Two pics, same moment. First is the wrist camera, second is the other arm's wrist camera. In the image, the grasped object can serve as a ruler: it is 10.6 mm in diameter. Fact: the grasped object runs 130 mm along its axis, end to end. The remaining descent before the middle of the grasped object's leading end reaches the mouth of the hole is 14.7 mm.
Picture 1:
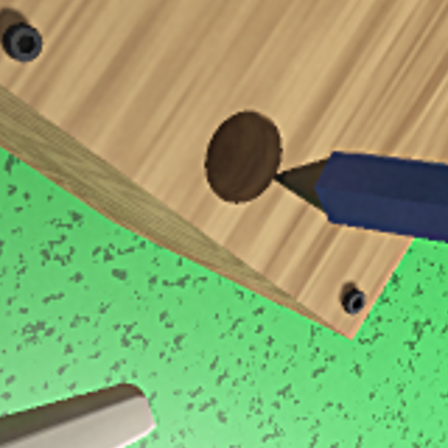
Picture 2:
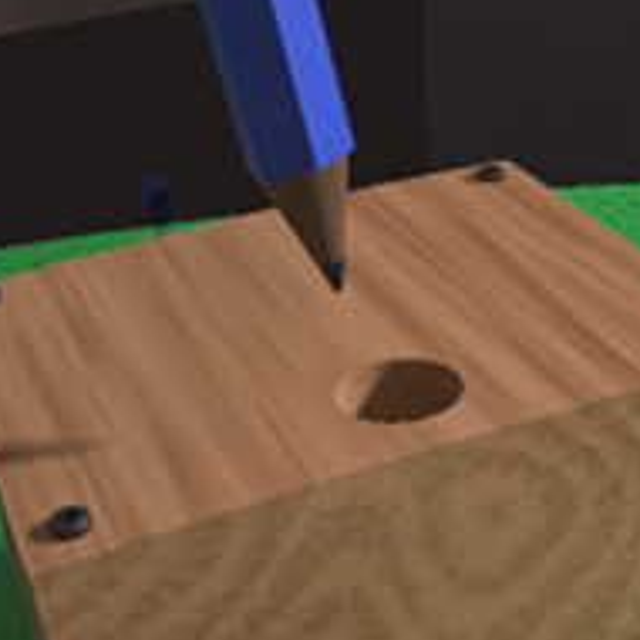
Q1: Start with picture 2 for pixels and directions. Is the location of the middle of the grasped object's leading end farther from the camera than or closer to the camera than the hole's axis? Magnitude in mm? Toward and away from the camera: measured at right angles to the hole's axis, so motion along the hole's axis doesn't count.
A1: 5 mm closer
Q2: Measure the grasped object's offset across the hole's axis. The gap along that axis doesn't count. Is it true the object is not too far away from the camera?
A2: Yes
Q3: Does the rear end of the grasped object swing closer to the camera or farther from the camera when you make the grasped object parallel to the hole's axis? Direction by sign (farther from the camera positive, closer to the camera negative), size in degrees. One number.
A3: -4
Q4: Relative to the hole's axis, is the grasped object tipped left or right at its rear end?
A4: Left
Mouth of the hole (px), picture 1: (244, 157)
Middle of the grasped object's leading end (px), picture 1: (277, 177)
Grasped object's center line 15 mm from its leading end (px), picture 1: (351, 188)
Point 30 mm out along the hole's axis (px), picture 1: (392, 220)
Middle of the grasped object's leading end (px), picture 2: (339, 290)
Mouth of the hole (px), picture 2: (399, 389)
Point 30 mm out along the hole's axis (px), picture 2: (385, 125)
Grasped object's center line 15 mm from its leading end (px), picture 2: (298, 150)
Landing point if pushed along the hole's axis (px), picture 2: (349, 416)
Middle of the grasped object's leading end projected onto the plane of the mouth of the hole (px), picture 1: (206, 147)
